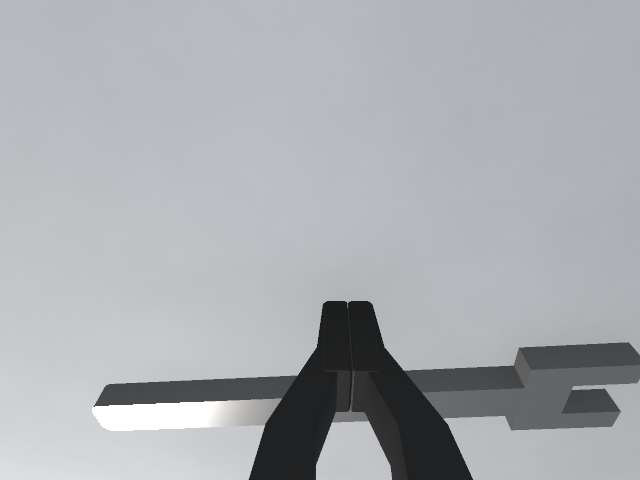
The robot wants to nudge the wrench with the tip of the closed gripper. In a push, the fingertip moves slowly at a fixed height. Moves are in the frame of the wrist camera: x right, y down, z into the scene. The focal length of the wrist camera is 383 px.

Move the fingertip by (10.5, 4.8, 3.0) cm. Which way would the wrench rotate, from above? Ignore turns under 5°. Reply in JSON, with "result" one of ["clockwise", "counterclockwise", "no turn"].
{"result": "clockwise"}
